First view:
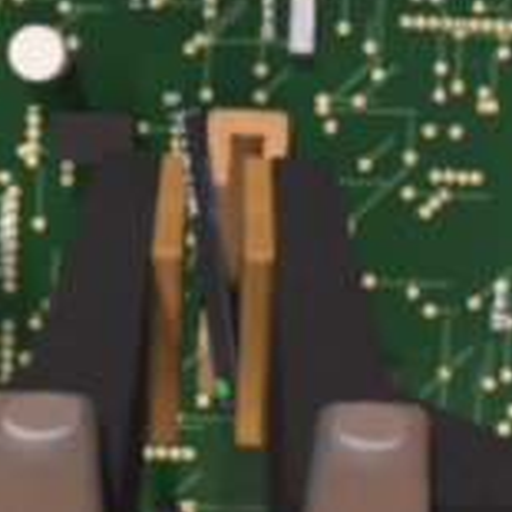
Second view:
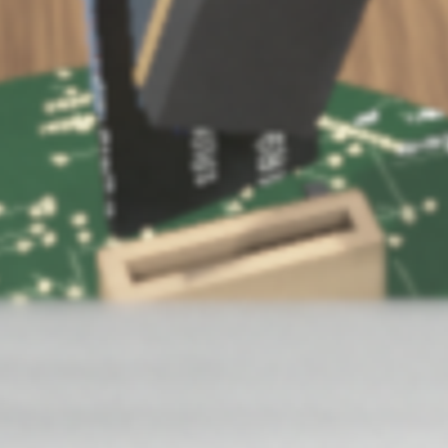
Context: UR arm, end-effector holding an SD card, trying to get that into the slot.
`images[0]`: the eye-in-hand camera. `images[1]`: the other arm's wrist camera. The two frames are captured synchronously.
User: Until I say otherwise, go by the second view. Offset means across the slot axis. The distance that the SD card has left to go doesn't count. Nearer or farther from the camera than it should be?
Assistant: nearer

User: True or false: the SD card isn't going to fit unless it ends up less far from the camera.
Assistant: False

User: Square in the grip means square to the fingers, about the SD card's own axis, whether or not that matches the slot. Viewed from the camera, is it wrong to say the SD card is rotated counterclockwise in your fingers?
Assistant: No

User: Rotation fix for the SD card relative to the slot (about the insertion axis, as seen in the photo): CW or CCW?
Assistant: CW

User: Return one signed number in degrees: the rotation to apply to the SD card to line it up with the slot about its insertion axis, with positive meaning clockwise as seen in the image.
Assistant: 10

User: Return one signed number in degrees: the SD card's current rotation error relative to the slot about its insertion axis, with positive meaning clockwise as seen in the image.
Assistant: -10

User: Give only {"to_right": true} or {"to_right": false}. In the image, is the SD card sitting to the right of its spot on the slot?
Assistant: {"to_right": false}
